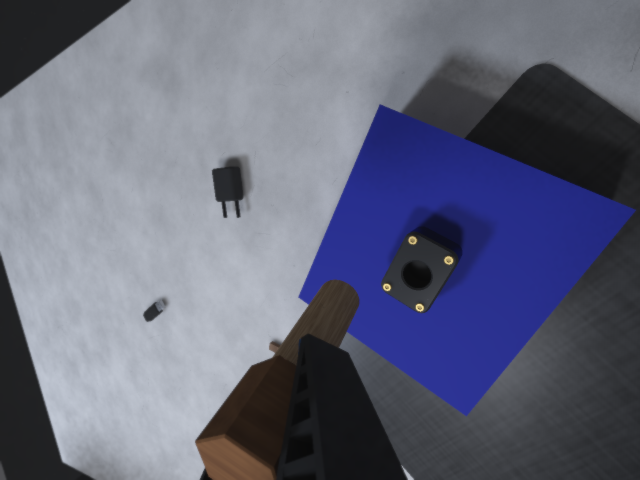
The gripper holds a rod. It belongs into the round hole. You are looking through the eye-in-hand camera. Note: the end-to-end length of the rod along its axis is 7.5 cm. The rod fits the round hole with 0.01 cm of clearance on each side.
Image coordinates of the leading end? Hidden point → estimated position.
[339, 297]

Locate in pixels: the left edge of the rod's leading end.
[319, 295]

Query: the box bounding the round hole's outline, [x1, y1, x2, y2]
[402, 261, 431, 288]

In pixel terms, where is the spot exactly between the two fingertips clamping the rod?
[295, 363]

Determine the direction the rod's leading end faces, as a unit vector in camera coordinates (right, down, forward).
[0.37, -0.41, 0.84]

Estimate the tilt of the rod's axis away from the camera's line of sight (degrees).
39.3°

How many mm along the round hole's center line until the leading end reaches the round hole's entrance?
86.8 mm

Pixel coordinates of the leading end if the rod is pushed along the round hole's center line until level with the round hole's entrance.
[397, 251]

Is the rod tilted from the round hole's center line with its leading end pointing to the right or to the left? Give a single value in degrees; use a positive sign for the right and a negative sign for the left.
-6.5

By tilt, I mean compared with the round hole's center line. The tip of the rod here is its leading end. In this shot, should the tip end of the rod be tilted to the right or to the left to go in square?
It should be tilted to the right.

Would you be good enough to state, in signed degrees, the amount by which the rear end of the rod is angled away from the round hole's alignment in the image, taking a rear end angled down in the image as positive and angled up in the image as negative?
+12.2°

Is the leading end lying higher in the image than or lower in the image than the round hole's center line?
higher

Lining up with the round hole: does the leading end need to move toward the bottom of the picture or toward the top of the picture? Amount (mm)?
down, 13.9 mm

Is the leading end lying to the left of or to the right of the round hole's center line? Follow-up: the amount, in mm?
left, 12.9 mm

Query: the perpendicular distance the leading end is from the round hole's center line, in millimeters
19.0 mm
